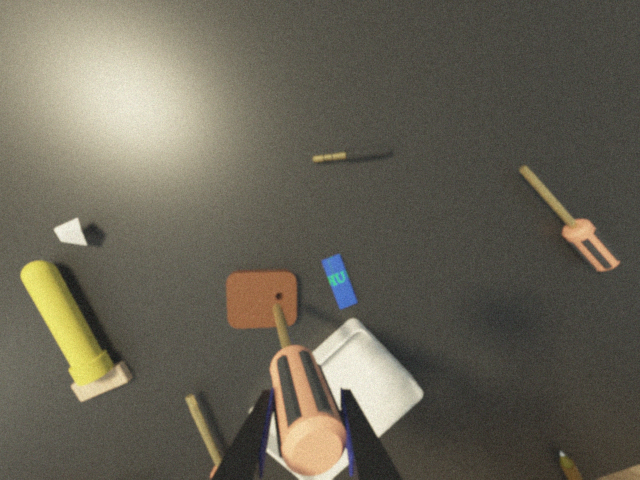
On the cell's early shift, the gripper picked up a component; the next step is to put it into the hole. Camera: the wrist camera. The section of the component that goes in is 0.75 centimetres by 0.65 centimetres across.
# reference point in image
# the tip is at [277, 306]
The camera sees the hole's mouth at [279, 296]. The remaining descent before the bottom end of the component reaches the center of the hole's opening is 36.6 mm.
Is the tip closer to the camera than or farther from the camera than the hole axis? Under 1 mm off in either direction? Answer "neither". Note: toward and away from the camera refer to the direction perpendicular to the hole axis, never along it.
Closer
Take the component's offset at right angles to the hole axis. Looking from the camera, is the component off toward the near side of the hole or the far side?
Near side
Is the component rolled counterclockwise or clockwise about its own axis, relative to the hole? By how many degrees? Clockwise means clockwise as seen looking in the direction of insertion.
Can't tell exactly from this view: somewhere between 11 degrees clockwise and 19 degrees counterclockwise. I'd look again from closer, or from another side.
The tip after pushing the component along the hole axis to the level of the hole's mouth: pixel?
[278, 292]
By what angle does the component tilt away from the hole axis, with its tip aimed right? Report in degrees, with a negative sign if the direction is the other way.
-7
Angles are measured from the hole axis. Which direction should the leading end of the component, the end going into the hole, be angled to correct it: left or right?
right
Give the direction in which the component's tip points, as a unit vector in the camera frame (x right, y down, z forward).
[-0.24, -0.15, 0.96]
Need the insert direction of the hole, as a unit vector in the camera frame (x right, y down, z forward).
[-0.11, -0.16, 0.98]
